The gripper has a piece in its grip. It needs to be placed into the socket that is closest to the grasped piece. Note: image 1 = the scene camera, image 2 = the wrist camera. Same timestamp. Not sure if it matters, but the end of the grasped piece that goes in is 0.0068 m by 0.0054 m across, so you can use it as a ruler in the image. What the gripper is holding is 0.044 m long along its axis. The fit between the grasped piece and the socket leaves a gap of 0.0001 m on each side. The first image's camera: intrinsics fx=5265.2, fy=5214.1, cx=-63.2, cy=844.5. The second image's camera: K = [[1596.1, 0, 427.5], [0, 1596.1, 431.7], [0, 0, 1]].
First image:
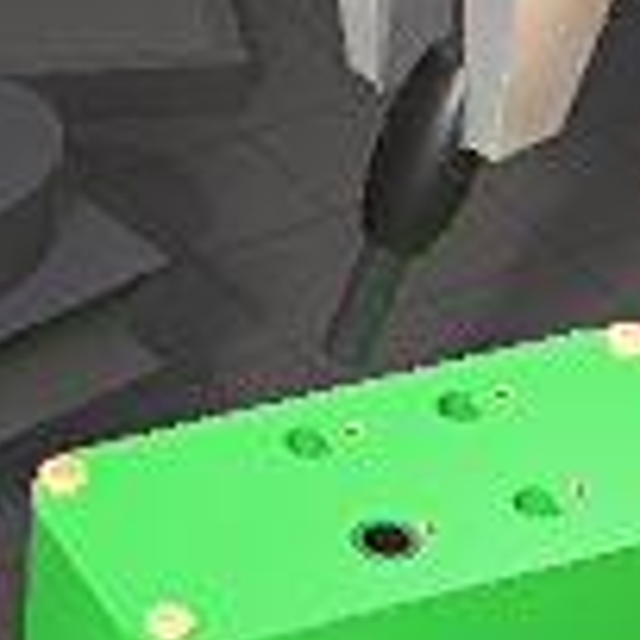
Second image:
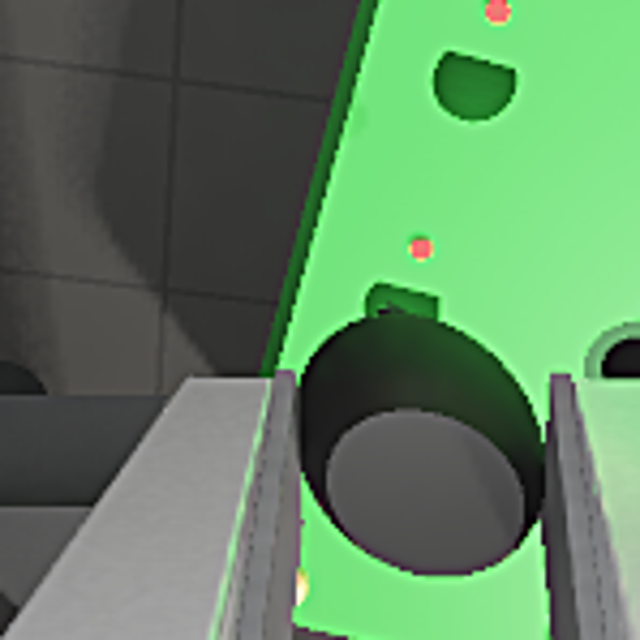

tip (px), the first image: (346, 355)
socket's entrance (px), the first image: (310, 442)
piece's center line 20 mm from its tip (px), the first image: (401, 222)
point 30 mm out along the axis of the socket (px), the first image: (328, 257)
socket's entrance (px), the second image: (402, 307)
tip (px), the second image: (407, 338)
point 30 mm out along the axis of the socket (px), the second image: (396, 509)
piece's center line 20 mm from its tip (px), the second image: (414, 394)
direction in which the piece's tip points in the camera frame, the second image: [-0.04, -0.25, 0.97]
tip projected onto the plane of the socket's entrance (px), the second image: (409, 263)
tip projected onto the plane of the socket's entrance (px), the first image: (338, 432)

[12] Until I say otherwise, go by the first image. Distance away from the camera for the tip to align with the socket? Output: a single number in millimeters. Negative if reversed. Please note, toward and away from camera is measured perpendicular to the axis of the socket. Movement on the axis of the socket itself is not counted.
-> -2.7

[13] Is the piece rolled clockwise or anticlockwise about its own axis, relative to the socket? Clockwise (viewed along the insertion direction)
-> clockwise

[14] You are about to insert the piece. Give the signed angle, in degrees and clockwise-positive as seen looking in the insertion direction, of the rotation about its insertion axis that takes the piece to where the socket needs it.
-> -13°

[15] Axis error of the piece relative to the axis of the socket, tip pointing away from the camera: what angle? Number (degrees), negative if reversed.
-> -13

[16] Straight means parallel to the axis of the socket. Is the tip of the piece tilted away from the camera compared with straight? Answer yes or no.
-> no

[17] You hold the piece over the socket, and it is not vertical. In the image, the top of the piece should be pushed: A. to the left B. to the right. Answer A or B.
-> A

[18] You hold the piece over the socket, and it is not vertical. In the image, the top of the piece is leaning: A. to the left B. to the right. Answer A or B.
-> B

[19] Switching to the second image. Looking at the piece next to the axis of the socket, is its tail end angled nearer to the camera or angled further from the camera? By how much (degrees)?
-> 20° nearer

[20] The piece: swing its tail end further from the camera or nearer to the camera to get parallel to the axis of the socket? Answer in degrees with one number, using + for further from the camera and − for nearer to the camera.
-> 20
